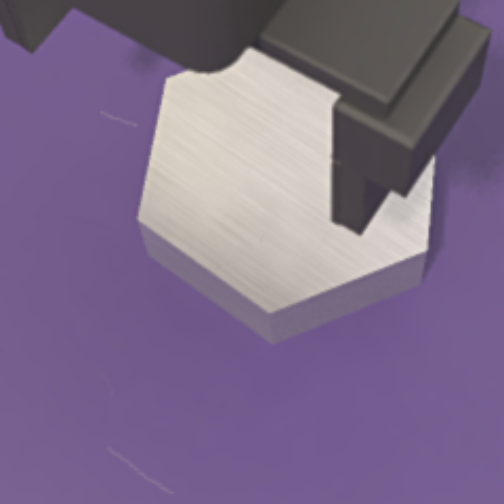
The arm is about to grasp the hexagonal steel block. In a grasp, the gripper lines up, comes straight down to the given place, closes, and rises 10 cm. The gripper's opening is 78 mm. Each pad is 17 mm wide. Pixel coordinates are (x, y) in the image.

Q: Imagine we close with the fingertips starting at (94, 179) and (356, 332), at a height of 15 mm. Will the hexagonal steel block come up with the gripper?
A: No.
